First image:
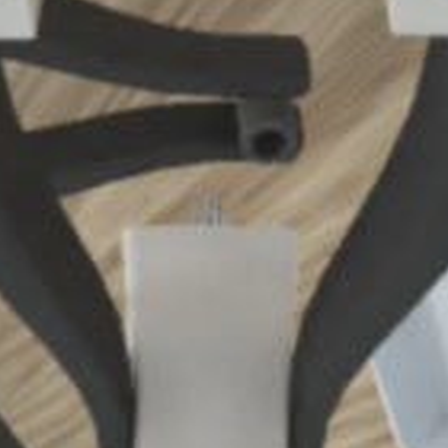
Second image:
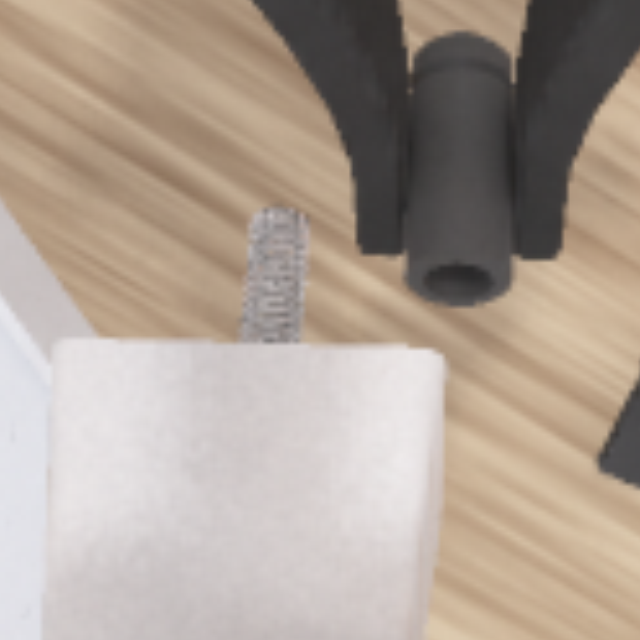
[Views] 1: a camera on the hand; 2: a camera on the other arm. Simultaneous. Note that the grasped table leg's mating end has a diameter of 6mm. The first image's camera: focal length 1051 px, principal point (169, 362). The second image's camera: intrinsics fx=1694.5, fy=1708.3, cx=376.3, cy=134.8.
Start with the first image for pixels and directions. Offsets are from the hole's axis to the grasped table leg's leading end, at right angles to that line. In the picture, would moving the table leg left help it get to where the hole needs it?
No
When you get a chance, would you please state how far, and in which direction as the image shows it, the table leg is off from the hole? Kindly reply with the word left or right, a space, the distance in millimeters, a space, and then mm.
left 13.0 mm
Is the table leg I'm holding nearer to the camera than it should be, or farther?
It's farther than it should be.
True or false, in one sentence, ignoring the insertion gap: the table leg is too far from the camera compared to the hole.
True, it is too far from the camera.
